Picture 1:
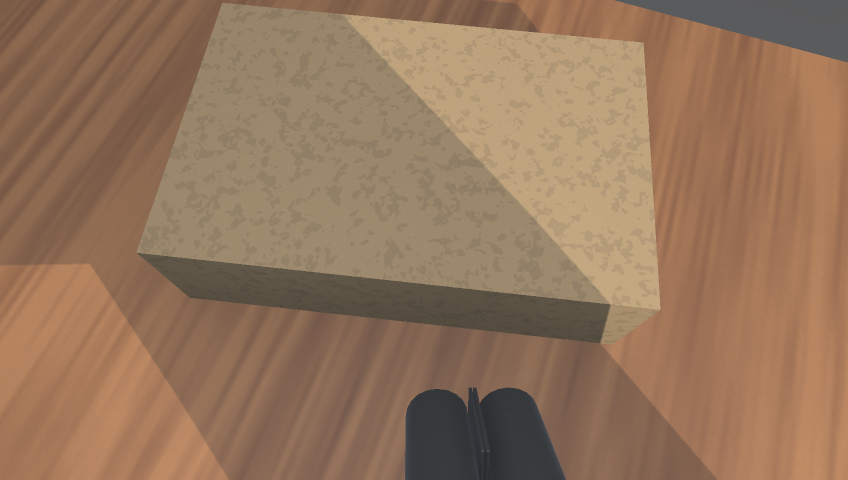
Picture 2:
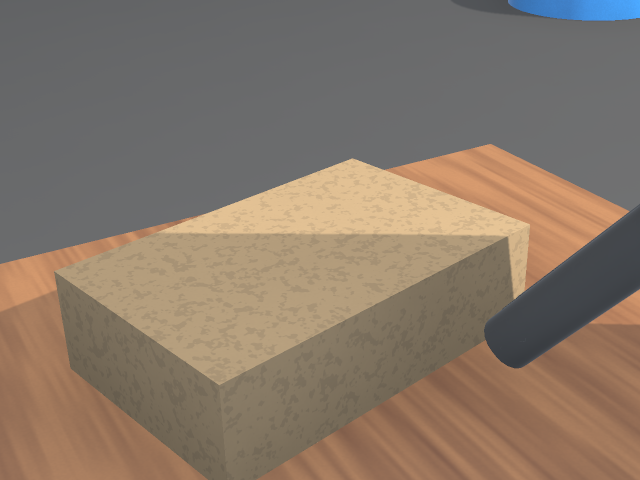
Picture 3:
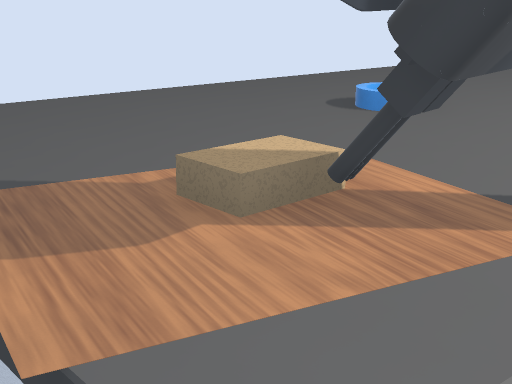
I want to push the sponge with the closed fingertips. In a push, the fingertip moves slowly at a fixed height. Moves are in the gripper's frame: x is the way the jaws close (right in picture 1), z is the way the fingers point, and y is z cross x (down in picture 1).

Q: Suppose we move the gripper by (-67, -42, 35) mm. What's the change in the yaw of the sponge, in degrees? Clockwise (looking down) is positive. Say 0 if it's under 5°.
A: 20
